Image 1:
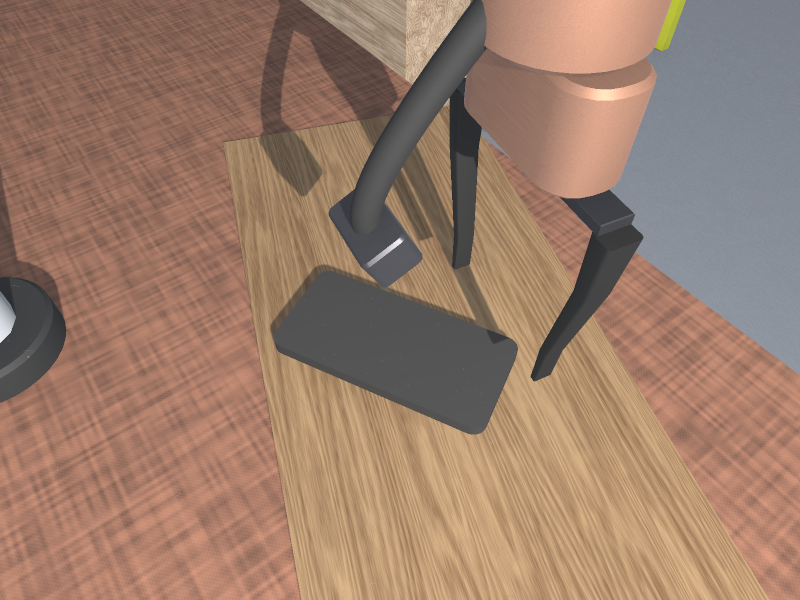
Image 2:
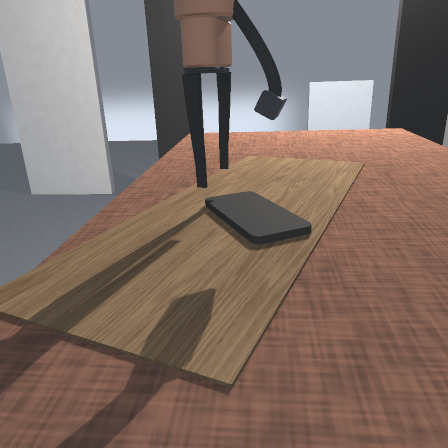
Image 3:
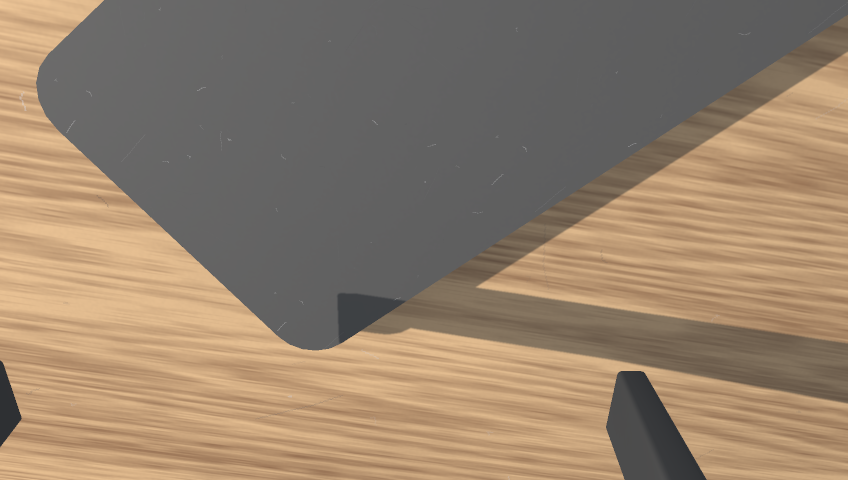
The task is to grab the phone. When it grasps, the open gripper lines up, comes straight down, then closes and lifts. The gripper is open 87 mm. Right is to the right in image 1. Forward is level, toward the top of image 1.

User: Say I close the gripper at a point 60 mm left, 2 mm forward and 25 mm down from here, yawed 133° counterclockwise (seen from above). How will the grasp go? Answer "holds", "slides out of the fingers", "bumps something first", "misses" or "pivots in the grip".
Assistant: misses
